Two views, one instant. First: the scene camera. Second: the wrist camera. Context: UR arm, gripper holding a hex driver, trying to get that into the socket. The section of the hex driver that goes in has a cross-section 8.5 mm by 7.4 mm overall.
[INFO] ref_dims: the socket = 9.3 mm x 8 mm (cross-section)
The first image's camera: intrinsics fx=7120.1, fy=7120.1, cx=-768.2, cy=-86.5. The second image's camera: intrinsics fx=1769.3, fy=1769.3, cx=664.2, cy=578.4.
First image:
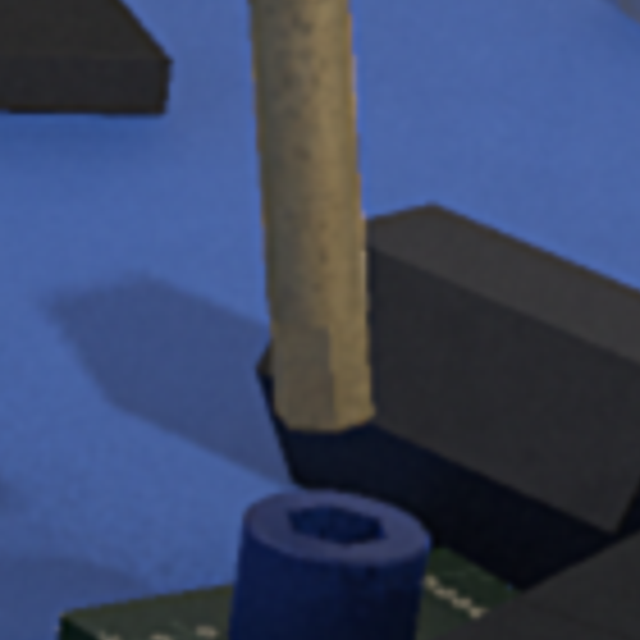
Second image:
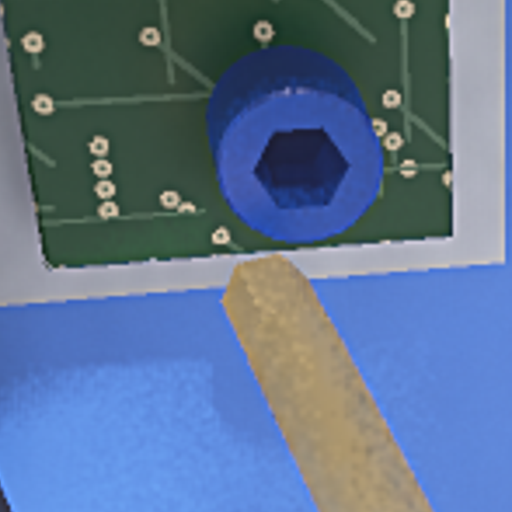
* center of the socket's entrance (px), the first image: (336, 525)
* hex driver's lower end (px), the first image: (323, 418)
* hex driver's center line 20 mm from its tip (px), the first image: (310, 198)
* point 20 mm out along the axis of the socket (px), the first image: (367, 304)
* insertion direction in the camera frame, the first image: [-0.08, 0.95, 0.31]
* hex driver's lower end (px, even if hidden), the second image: (263, 287)
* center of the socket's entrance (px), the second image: (301, 169)
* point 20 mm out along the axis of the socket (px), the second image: (331, 265)
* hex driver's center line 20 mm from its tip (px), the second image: (324, 409)
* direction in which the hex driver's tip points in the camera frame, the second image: [-0.42, -0.65, 0.64]
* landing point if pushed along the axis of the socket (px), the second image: (256, 261)
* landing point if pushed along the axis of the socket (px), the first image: (315, 477)
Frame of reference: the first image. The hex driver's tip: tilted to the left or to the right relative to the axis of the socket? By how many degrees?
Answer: right, 10°
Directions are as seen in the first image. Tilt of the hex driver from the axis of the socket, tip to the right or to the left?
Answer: right
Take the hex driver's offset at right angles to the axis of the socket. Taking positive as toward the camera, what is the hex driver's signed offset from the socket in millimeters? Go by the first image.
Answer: -10.3 mm
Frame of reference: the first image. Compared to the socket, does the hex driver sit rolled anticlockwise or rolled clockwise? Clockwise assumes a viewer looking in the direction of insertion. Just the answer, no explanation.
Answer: anticlockwise
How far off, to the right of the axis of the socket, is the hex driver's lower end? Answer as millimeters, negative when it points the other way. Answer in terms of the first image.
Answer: -2.3
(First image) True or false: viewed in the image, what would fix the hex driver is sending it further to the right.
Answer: True
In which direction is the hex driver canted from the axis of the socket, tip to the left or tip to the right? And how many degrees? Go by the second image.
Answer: left, 7°
